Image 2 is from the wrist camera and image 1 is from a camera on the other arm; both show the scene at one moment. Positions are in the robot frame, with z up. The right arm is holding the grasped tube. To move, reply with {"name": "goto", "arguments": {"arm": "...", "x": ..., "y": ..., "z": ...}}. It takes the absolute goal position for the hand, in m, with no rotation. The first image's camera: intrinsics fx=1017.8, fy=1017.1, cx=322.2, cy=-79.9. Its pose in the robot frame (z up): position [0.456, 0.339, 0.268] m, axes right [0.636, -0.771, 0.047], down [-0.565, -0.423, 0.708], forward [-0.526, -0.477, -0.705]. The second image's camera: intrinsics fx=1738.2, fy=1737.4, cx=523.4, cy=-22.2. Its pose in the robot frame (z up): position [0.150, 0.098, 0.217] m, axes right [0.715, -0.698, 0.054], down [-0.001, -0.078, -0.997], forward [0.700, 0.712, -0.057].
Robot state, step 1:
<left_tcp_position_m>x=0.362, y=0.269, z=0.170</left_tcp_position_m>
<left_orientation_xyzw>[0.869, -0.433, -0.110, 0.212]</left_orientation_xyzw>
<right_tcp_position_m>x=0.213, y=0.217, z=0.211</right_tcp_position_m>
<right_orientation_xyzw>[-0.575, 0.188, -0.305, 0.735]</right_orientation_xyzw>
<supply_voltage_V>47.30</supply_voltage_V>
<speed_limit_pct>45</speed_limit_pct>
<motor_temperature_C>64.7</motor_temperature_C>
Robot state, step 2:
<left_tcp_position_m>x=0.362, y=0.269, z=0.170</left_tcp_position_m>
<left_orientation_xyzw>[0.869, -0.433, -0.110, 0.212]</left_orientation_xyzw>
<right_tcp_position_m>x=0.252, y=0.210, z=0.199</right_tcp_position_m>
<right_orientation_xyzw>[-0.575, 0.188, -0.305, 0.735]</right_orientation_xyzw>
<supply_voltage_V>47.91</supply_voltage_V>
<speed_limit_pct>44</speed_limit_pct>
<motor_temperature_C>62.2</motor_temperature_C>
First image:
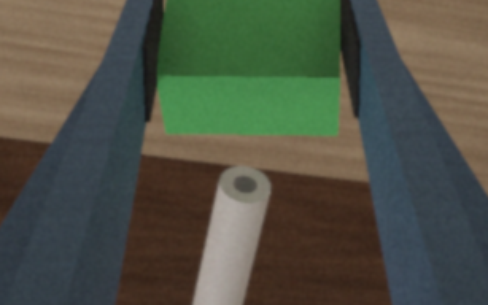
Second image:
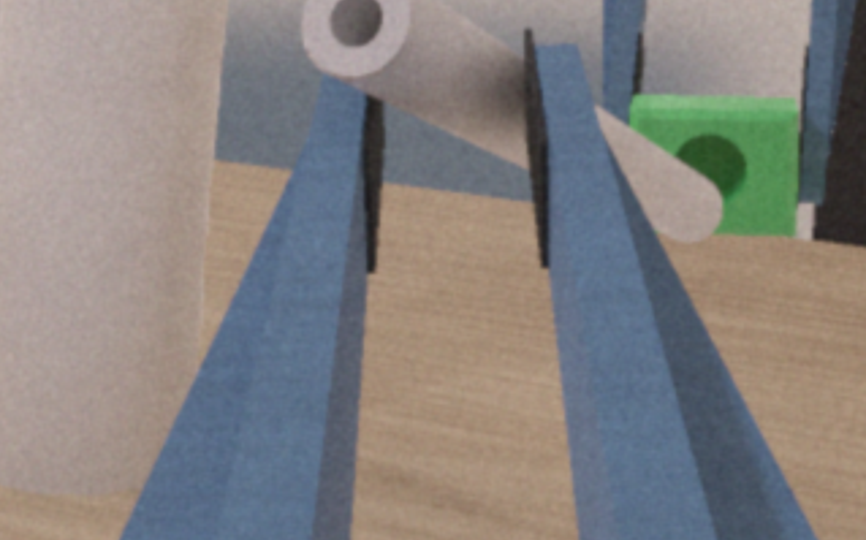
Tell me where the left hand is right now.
x=0.362, y=0.269, z=0.170
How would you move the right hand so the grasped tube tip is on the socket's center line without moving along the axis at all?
{"name": "goto", "arguments": {"arm": "right", "x": 0.253, "y": 0.208, "z": 0.199}}
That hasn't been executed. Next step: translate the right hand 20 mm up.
{"name": "goto", "arguments": {"arm": "right", "x": 0.252, "y": 0.210, "z": 0.219}}
